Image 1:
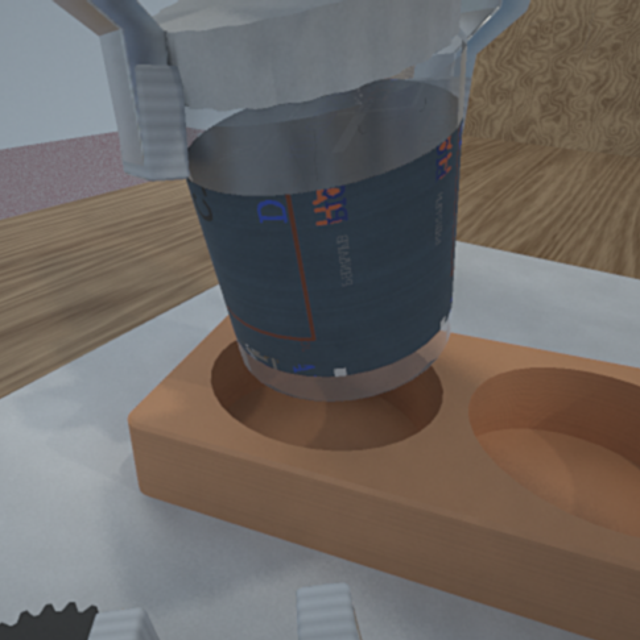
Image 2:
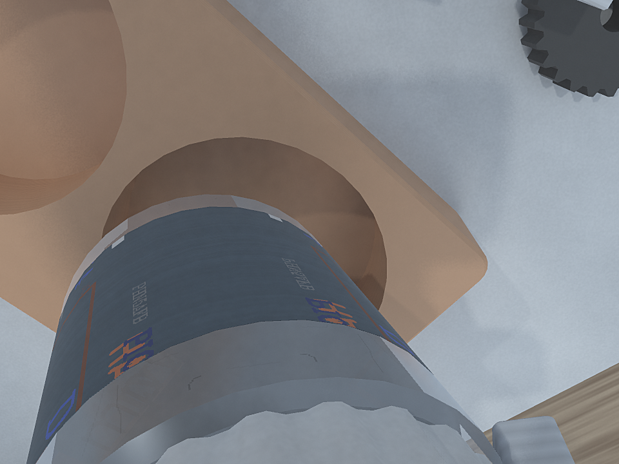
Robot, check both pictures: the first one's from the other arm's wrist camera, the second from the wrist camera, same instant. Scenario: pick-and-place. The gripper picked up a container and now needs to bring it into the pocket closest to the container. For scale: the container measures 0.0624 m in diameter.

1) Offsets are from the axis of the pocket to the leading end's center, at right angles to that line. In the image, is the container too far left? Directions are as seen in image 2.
Yes

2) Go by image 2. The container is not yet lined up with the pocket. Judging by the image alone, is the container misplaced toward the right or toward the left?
Toward the left

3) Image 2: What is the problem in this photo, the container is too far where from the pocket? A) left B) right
A

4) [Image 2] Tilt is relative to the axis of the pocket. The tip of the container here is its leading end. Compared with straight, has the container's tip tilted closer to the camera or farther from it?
Farther from the camera.

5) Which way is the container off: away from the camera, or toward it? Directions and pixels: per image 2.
away

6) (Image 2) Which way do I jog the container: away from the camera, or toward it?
toward

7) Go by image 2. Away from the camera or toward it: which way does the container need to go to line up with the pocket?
toward

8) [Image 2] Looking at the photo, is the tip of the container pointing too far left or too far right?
It's pointing too far left.

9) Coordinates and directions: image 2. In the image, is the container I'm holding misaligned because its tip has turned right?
No

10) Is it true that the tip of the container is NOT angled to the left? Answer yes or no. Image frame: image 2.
no
